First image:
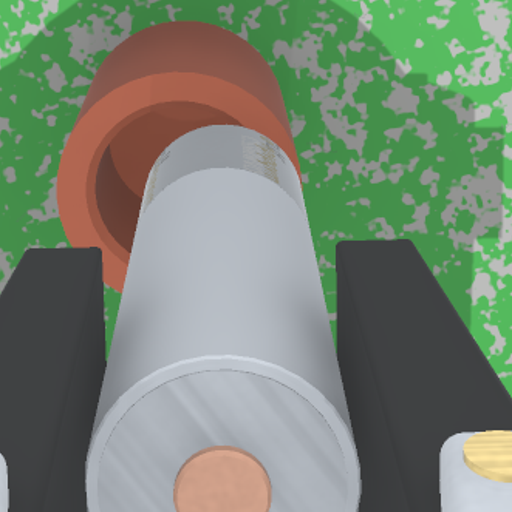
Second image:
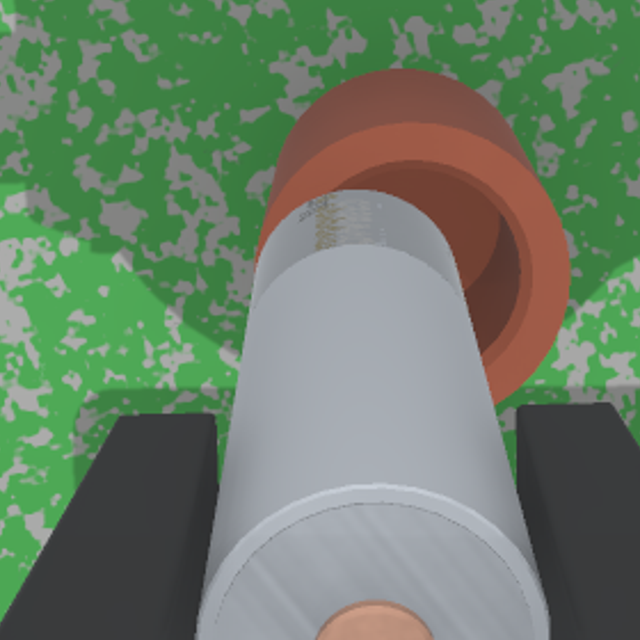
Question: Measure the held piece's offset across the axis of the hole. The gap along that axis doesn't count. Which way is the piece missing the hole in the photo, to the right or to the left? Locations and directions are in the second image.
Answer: It's missing it to the left.

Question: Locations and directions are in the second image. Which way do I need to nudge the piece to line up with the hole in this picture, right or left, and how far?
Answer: Right, 5.9 mm
